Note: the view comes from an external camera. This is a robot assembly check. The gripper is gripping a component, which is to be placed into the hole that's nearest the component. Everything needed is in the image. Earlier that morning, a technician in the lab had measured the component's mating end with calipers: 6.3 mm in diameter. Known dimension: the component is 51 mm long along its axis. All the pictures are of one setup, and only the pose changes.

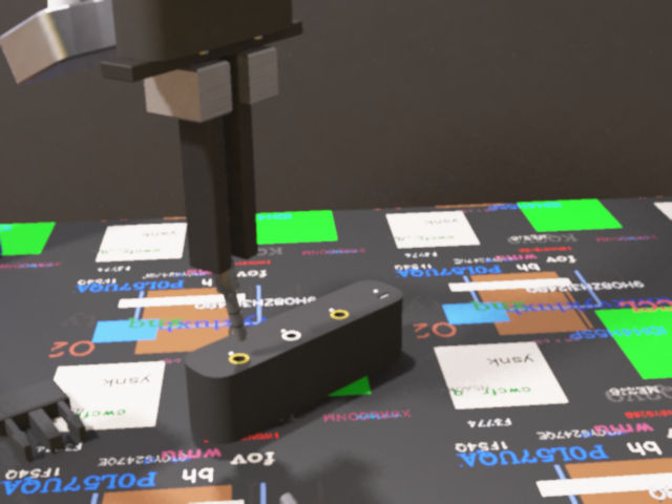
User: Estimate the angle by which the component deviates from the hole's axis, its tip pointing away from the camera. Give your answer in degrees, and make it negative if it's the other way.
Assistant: 9
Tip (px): (241,338)
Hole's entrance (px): (239,358)

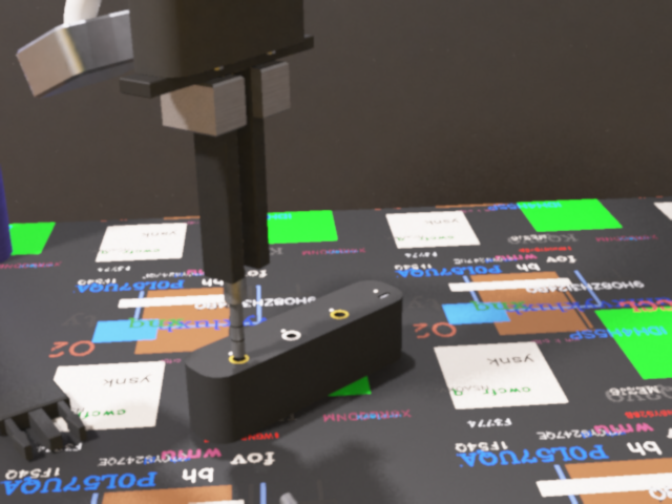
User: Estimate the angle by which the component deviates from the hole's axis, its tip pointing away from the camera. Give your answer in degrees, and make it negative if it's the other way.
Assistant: 0
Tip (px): (238,356)
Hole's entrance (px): (239,358)

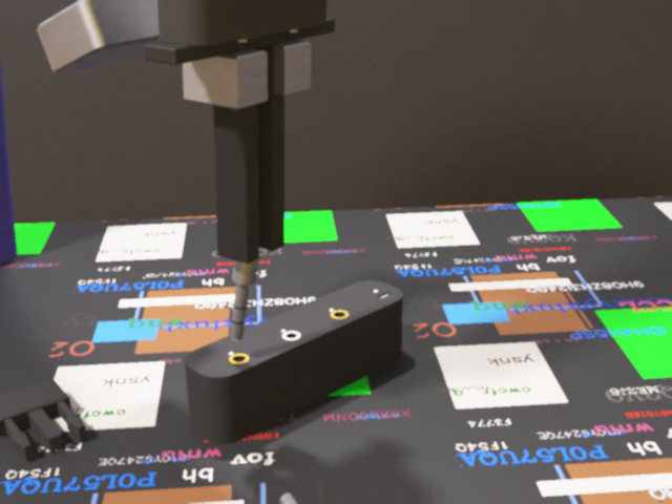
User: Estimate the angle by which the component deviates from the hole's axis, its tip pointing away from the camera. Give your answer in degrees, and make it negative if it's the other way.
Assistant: -1
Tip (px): (236,338)
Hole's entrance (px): (239,358)

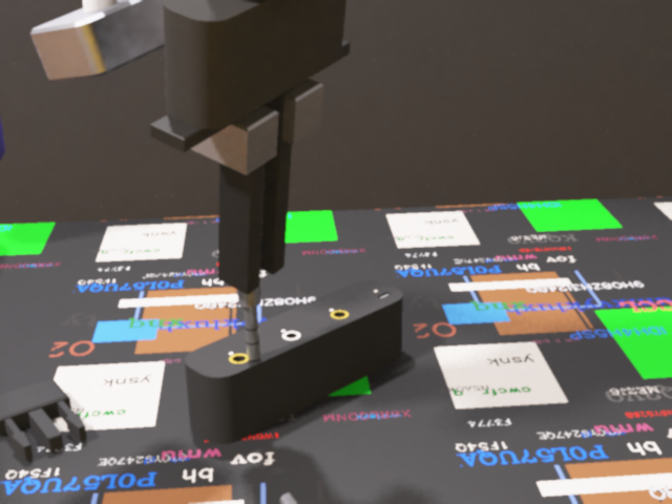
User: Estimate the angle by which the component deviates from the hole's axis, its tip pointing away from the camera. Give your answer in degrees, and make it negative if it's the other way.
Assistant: 1
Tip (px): (253,358)
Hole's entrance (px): (239,358)

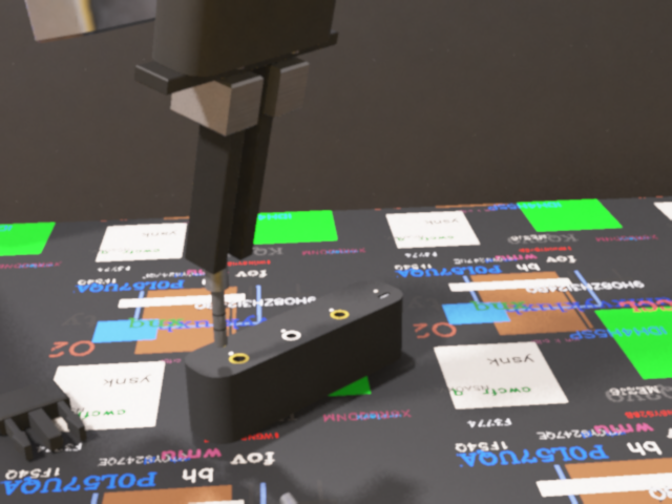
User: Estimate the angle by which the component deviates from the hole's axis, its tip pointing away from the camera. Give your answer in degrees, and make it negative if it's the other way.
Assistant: 0
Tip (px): (221,345)
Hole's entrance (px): (239,358)

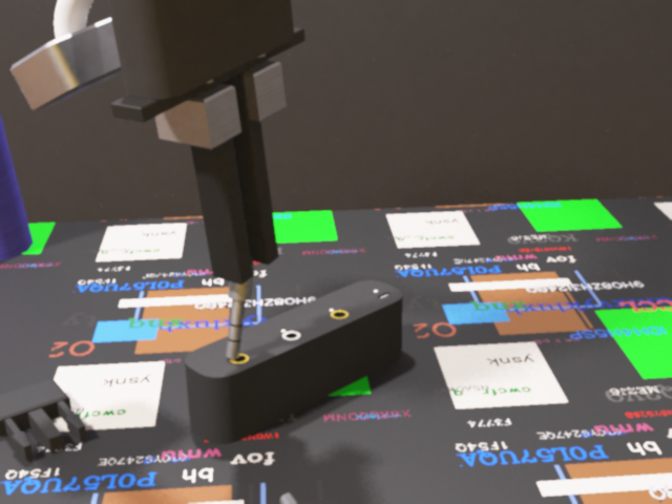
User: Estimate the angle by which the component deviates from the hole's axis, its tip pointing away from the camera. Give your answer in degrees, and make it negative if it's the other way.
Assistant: -10
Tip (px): (232,358)
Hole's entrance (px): (239,358)

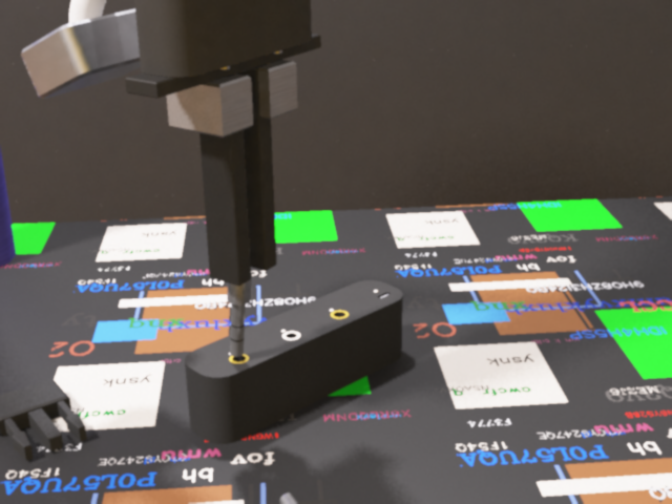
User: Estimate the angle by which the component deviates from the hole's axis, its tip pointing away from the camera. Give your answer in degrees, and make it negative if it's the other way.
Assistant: 4
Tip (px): (236,354)
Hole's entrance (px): (239,358)

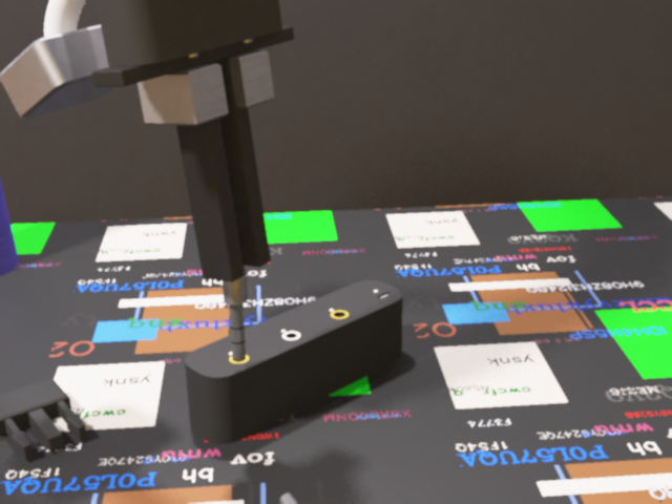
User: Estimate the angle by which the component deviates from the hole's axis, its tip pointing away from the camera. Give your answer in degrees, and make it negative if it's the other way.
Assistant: 0
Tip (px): (239,358)
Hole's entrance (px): (239,358)
